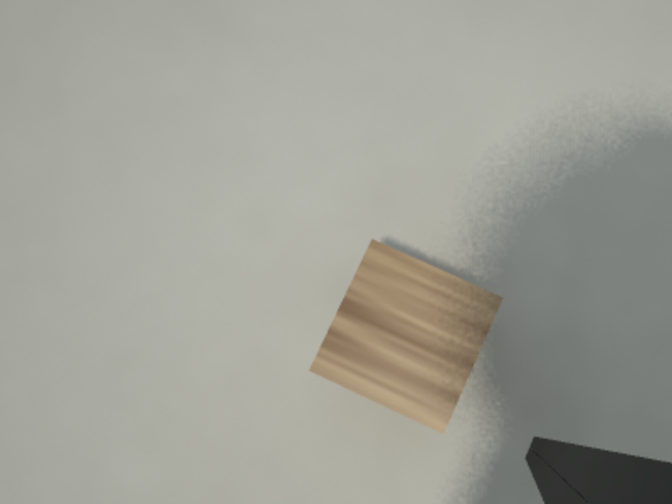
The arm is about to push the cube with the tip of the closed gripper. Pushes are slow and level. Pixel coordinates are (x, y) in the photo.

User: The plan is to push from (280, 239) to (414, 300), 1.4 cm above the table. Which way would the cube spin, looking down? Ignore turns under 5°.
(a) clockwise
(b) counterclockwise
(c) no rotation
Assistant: a
